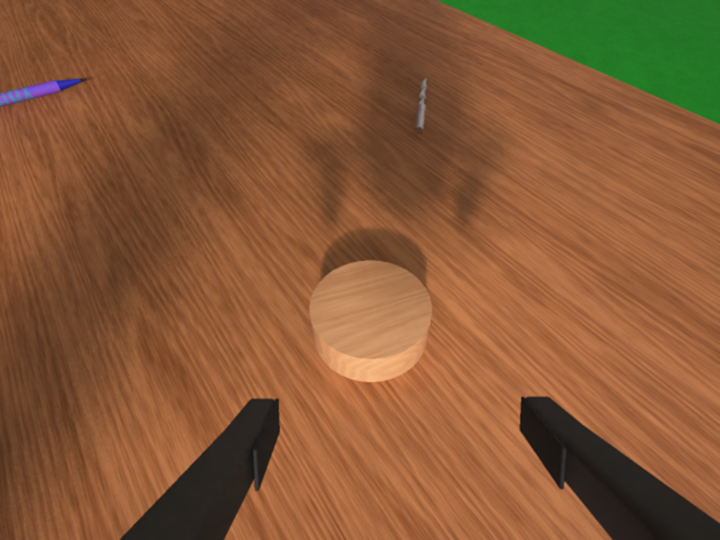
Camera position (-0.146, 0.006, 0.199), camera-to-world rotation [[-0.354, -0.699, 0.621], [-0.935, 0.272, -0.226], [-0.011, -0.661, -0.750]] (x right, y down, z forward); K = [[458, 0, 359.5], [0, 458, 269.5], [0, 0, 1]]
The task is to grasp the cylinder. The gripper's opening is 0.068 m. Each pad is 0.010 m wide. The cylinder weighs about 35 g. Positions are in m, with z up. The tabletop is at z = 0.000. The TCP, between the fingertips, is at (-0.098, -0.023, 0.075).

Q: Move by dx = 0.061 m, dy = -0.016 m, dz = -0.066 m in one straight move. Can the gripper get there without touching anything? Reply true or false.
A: true
